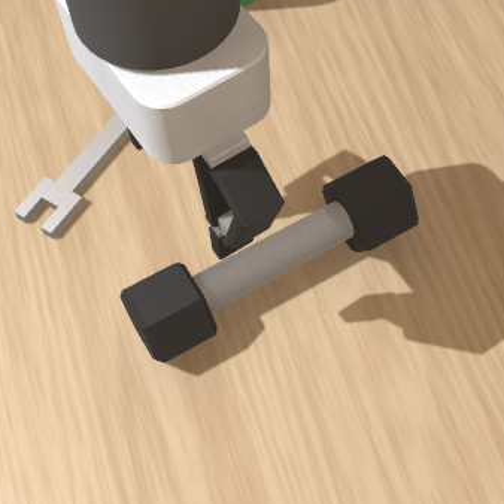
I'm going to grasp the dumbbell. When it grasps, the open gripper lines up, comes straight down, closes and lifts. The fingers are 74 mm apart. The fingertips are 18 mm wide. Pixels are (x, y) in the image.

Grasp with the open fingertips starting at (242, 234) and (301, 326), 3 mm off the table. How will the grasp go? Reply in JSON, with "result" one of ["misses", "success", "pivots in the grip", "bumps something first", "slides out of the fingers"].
{"result": "success"}
